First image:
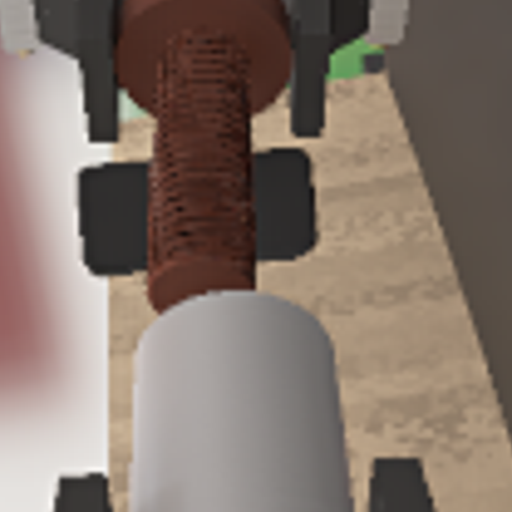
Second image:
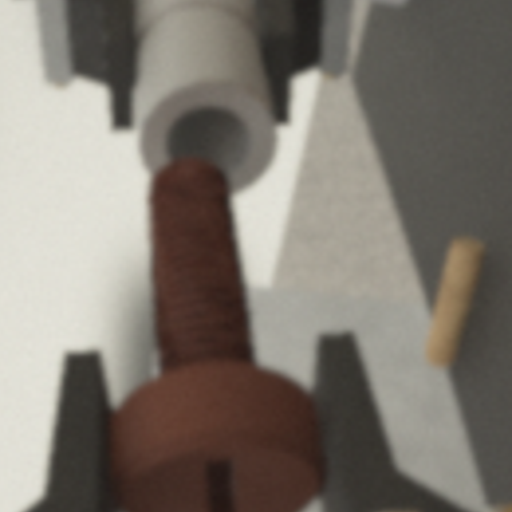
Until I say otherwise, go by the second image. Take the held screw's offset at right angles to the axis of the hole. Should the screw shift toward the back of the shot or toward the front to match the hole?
Toward the front
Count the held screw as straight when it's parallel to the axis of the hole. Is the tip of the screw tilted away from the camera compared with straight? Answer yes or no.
no
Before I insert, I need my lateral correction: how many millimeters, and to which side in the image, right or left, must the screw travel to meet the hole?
4 mm, right
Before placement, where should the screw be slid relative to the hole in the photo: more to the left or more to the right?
It should be slid more to the right.
